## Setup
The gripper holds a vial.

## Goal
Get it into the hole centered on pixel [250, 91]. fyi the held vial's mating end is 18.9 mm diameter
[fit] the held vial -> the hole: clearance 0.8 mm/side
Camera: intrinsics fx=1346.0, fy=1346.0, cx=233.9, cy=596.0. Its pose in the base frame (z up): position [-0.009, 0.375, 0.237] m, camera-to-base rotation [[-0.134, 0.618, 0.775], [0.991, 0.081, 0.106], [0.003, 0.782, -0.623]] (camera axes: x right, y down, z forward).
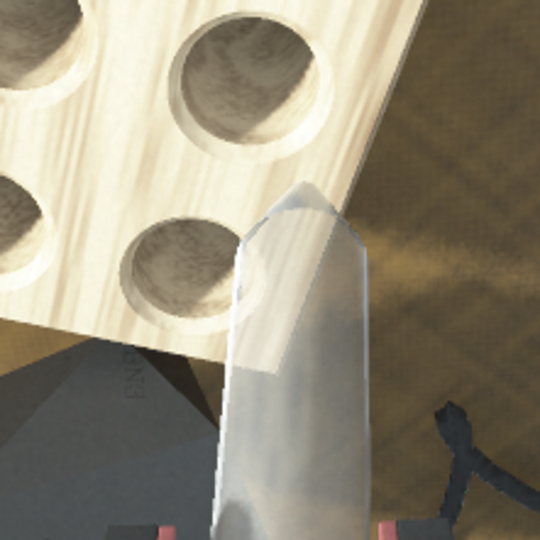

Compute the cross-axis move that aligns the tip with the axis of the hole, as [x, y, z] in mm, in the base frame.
[-11.7, -9.8, 0.0]
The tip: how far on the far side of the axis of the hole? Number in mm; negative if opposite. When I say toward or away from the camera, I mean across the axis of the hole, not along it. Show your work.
Tip at (304, 194), hole at (250, 91)
Gap along the axis ≈ 7.0 mm
Pushed straight in, it lands at (302, 167)
Its miss has a component of 79.4 px away from the camera
Scale that way ≈ 5.94 px/mm
Offset = 79.4 / 5.94 = 13.4 mm
Answer: 13.4
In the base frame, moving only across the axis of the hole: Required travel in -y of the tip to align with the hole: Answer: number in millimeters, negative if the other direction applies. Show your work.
Move right ≈ -7.4 mm, along [-0.19, 0.98, 0.00]
Move away from the camera ≈ -13.4 mm, along [0.98, 0.19, 0.00]
y: -7.4 × 0.98 + -13.4 × 0.19 = -9.8 mm
Answer: 9.8
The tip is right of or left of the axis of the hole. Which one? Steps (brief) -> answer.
Tip at (304, 194), hole at (250, 91)
Gap along the axis ≈ 7.0 mm
Pushed straight in, it lands at (302, 167)
Its miss has a component of 48.9 px right
Scale that way ≈ 6.66 px/mm
Offset = 48.9 / 6.66 = 7.3 mm
Answer: Right
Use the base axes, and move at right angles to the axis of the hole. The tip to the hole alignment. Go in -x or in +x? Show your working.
Move right ≈ -7.4 mm, along [-0.19, 0.98, 0.00]
Move away from the camera ≈ -13.4 mm, along [0.98, 0.19, 0.00]
x: -7.4 × -0.19 + -13.4 × 0.98 = -11.7 mm
Answer: -x
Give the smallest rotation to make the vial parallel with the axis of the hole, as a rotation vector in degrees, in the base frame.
[-3, 0, 0]
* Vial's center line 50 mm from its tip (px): (295, 426)
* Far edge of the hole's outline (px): (254, 152)
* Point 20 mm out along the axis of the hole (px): (252, 170)
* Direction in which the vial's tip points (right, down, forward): [0.06, -0.78, 0.63]
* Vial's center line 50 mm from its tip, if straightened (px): (317, 428)
